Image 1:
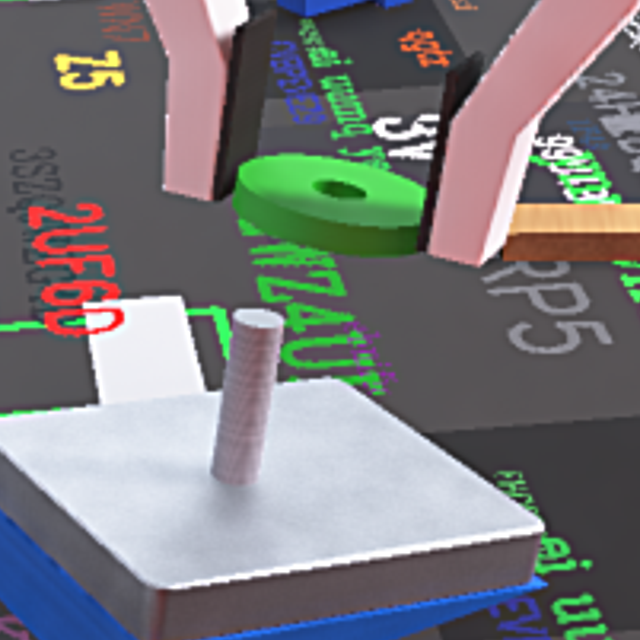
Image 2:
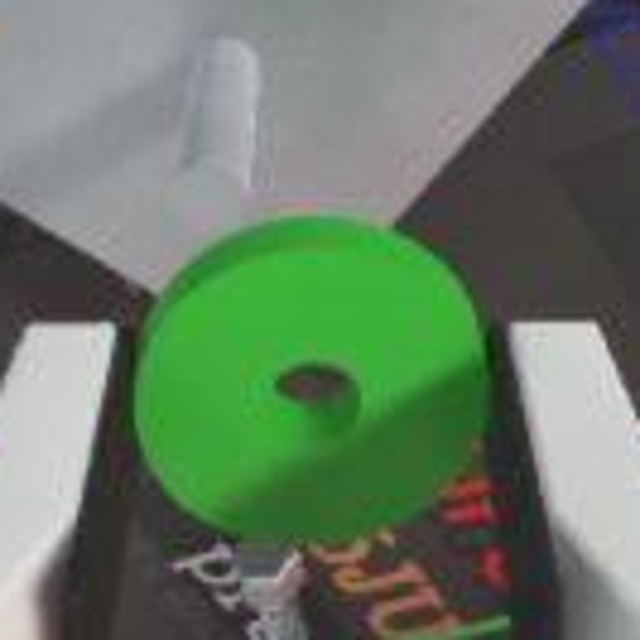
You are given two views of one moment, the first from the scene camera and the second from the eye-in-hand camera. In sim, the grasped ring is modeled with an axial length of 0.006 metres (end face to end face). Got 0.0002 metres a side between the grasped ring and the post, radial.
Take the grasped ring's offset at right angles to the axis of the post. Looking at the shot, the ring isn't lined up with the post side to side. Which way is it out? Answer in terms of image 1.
Right
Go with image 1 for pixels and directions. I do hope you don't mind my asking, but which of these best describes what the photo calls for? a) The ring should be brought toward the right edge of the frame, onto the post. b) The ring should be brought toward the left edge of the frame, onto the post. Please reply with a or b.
b
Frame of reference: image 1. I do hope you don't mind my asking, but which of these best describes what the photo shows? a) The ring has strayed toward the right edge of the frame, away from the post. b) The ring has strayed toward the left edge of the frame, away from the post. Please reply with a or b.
a
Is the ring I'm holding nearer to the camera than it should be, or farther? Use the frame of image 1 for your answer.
It's nearer than it should be.
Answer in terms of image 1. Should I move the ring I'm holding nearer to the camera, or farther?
I should move it farther.
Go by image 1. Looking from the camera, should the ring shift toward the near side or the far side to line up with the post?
Far side
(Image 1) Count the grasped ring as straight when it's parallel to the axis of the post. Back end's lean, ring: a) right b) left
a
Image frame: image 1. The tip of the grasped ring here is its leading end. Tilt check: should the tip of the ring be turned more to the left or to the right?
right
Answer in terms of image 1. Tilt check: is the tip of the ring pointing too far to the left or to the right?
left
